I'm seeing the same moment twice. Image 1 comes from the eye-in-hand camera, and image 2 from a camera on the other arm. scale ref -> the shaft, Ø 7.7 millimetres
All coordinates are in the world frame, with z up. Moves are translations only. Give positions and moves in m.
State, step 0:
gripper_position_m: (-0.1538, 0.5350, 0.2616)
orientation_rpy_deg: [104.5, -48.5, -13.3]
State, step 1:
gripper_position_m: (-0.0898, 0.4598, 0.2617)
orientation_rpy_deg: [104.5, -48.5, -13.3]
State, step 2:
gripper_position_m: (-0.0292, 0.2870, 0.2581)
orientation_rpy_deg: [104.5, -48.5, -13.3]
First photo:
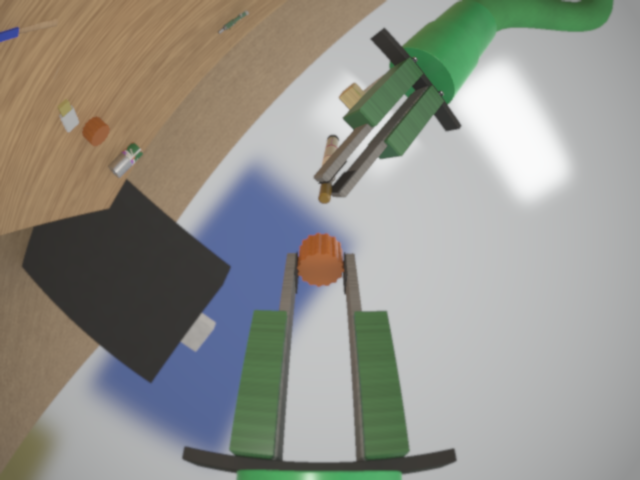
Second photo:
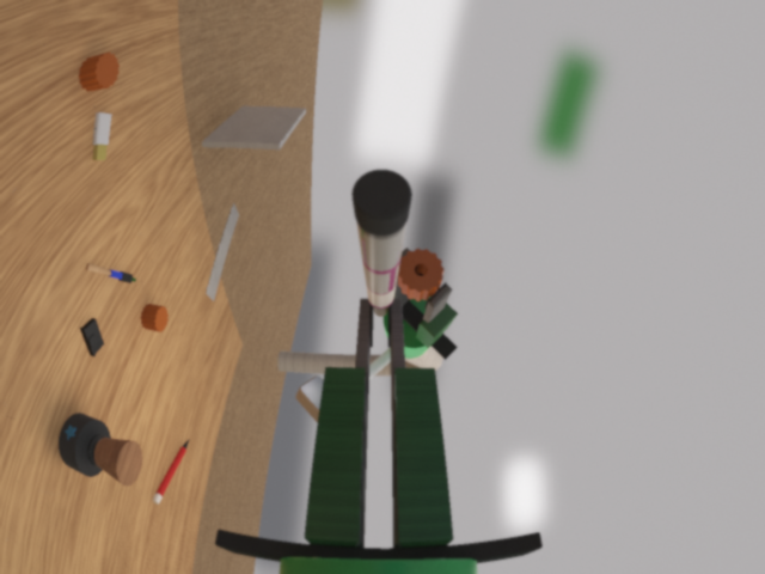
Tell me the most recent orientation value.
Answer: [104.5, -48.5, -13.3]

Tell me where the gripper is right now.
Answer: (-0.0292, 0.2870, 0.2581)

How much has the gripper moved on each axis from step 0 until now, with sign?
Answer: (0.1246, -0.2480, -0.0035)
